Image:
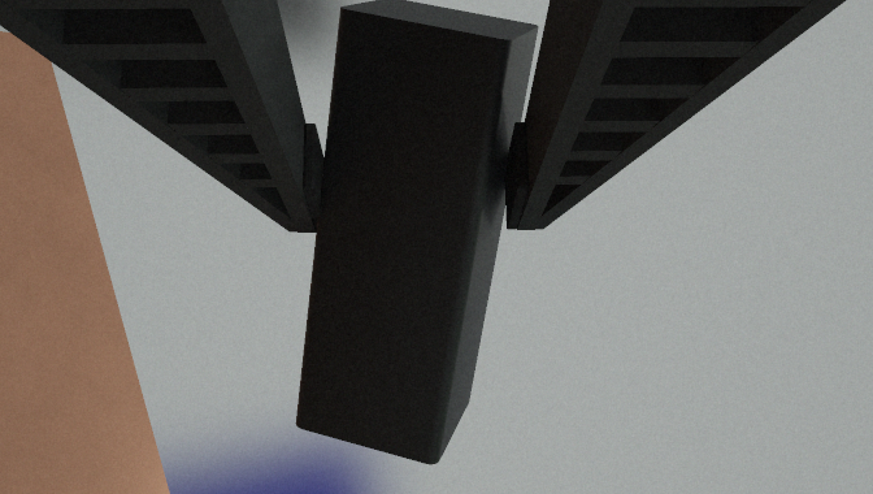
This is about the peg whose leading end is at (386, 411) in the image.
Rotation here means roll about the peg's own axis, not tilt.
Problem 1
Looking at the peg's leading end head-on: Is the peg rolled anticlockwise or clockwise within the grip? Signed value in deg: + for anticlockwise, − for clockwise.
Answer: 17
